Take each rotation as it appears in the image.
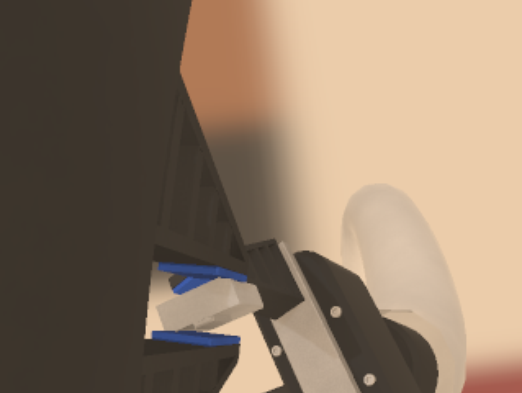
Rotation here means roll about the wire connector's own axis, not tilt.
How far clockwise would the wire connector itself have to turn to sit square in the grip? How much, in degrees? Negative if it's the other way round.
28
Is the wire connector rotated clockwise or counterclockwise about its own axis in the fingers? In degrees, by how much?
28° counterclockwise
